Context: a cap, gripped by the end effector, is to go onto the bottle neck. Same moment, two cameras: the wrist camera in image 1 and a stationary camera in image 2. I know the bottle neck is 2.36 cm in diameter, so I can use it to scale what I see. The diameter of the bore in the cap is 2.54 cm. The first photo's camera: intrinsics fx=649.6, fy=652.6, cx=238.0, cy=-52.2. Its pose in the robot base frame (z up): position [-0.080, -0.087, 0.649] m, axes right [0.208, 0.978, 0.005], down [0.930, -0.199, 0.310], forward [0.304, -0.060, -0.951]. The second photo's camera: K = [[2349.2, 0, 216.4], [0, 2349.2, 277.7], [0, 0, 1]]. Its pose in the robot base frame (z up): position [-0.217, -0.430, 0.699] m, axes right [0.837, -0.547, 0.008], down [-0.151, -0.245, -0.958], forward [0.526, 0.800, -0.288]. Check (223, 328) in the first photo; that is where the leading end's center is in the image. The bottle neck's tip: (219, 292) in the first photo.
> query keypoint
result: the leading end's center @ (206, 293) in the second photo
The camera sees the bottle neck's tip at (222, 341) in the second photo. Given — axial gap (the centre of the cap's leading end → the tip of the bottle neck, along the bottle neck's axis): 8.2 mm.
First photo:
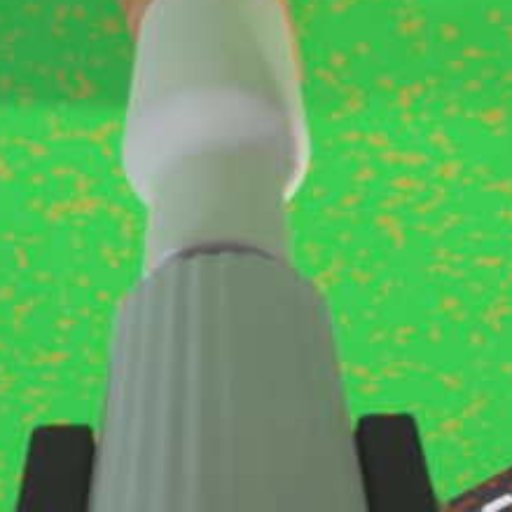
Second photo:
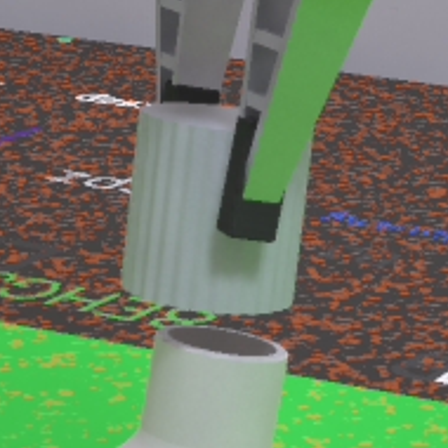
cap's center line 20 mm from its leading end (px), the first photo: (227, 503)
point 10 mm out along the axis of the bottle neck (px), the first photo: (220, 360)
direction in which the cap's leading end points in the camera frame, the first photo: [-0.04, -0.43, 0.90]
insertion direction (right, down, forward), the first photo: [-0.04, -0.48, 0.88]
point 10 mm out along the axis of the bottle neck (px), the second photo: (231, 285)
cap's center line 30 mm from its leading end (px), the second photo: (226, 122)
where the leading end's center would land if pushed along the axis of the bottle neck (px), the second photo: (198, 338)
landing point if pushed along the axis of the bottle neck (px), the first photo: (221, 273)
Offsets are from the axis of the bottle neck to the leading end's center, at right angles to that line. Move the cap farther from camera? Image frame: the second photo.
Yes
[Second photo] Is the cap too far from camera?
No
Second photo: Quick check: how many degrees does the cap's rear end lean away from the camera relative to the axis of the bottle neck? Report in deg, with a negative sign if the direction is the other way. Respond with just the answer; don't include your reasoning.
-1
